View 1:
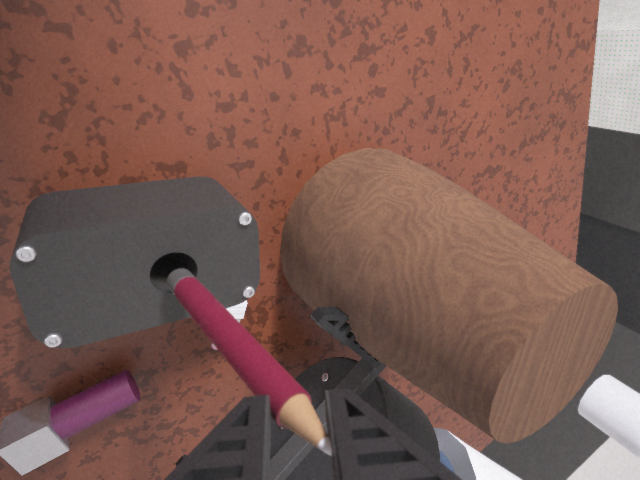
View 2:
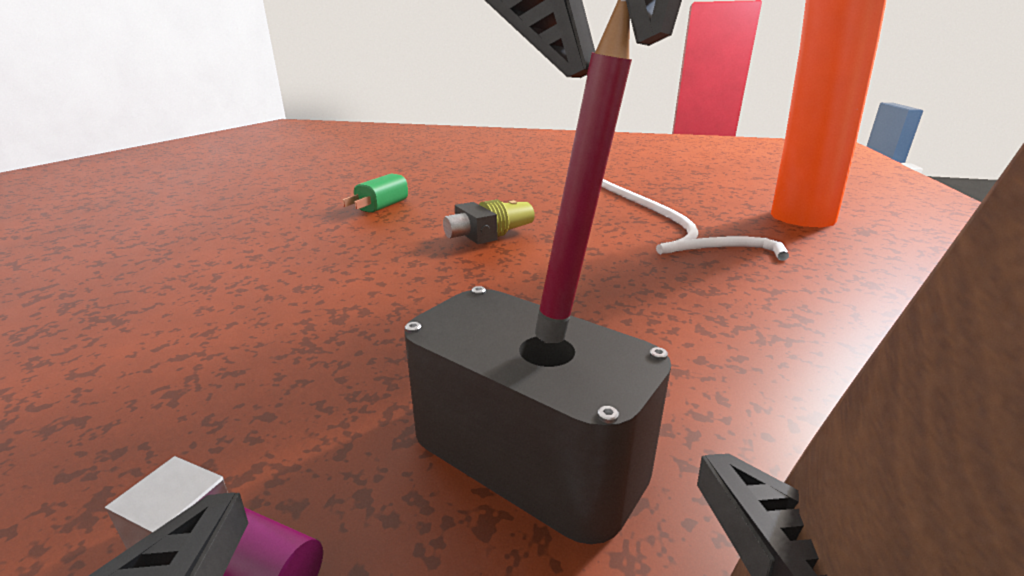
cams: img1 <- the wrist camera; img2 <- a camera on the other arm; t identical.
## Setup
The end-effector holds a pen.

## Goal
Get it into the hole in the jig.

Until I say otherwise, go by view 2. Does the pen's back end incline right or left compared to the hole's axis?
Right

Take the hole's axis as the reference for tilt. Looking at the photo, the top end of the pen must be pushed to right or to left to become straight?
left

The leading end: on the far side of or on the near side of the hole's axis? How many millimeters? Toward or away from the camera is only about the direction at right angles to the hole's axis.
0 mm

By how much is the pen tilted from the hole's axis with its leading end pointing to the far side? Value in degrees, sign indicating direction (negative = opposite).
1
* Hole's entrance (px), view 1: x=174, y=273
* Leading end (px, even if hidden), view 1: x=178, y=279
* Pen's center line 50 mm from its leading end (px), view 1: x=241, y=349
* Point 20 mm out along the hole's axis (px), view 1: x=185, y=300
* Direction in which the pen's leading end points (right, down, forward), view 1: [-0.60, -0.30, 0.74]
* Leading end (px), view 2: x=549, y=336
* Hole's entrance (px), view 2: x=547, y=350
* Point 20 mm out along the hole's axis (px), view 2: x=549, y=291
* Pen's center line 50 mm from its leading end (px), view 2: x=586, y=170
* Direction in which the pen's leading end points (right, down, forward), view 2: [-0.14, 0.87, 0.47]
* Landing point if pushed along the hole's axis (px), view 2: x=548, y=351
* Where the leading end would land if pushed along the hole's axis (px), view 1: x=176, y=272

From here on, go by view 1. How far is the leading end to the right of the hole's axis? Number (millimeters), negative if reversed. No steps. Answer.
1

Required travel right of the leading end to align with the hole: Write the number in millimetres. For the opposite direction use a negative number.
-1
